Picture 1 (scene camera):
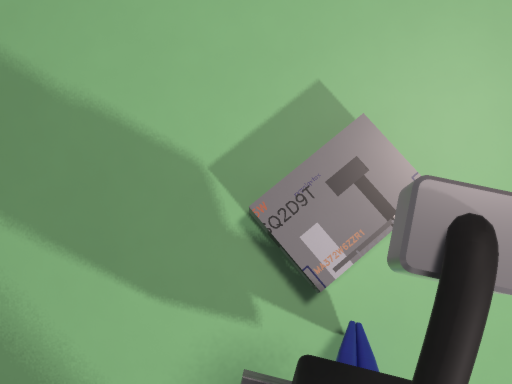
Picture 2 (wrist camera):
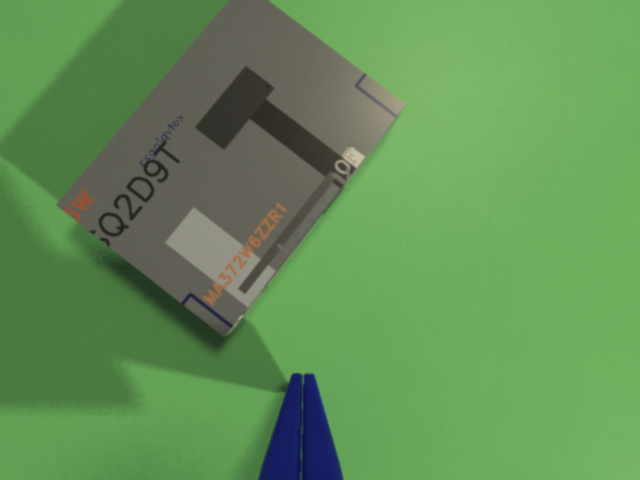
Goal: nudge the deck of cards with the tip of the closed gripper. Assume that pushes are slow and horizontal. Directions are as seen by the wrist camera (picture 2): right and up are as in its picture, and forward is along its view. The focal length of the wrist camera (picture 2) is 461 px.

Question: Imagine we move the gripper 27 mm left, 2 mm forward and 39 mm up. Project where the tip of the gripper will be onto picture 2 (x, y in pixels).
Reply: (215, 260)

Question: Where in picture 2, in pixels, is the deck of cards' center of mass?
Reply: (238, 161)

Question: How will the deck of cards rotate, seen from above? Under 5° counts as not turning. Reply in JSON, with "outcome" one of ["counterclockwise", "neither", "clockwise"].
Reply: {"outcome": "clockwise"}
